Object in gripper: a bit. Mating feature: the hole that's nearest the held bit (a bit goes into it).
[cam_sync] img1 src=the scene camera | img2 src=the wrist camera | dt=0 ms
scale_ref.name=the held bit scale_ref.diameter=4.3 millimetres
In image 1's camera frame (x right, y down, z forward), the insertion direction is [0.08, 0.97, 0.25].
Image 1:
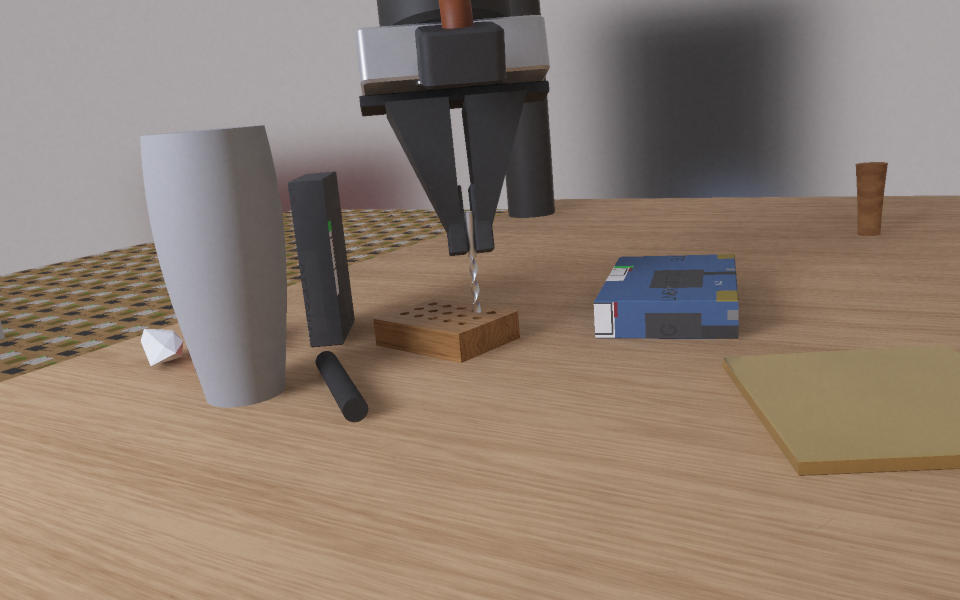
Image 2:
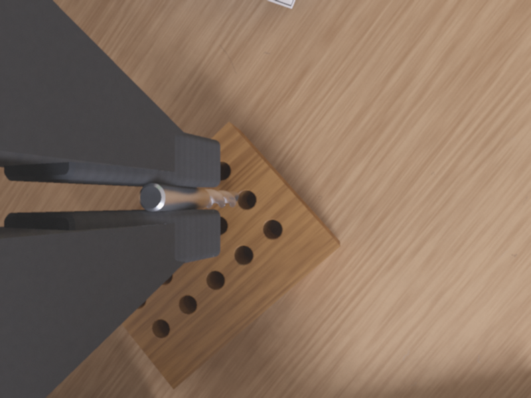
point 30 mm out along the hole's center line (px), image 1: [473, 260]
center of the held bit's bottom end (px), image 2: [233, 199]
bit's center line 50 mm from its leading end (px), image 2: [157, 197]
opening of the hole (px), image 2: [246, 199]
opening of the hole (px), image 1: [477, 317]
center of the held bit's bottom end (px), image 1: [477, 312]
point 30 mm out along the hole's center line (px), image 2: [216, 199]
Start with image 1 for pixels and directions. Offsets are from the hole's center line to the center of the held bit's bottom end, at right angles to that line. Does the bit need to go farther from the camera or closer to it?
Closer to the camera, by 3 mm.
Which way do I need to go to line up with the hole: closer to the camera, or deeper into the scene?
Closer to the camera.
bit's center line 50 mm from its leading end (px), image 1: [468, 215]
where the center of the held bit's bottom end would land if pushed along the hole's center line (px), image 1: [477, 316]
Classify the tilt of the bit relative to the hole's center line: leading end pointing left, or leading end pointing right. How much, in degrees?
0°
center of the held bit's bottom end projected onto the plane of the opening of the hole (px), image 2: [235, 199]
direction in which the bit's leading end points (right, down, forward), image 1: [0.08, 0.97, 0.25]
